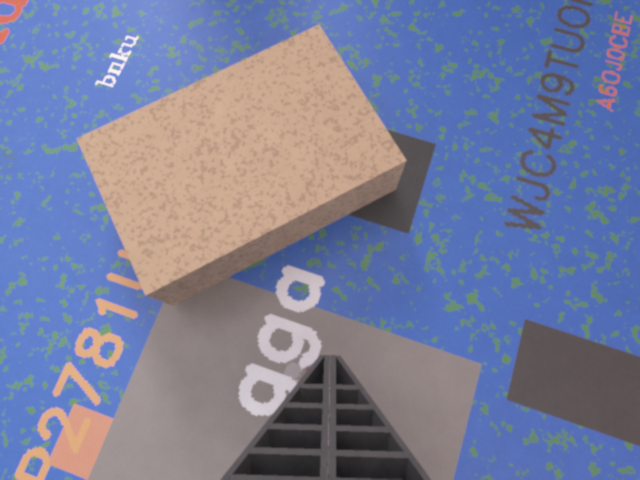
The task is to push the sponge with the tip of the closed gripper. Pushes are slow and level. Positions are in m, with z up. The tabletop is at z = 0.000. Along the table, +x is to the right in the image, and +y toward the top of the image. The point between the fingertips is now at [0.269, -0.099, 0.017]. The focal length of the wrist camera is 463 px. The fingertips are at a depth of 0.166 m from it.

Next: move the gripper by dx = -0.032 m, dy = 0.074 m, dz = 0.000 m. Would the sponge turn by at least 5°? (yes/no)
no

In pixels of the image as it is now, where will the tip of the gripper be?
[248, 177]

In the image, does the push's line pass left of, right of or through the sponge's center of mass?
Through it

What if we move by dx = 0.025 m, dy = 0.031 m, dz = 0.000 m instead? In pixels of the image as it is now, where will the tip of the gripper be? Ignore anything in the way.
[395, 281]

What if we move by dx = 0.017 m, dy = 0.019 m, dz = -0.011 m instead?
[373, 317]

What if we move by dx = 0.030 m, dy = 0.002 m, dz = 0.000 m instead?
[414, 363]

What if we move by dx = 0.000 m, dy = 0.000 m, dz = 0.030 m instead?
[329, 369]
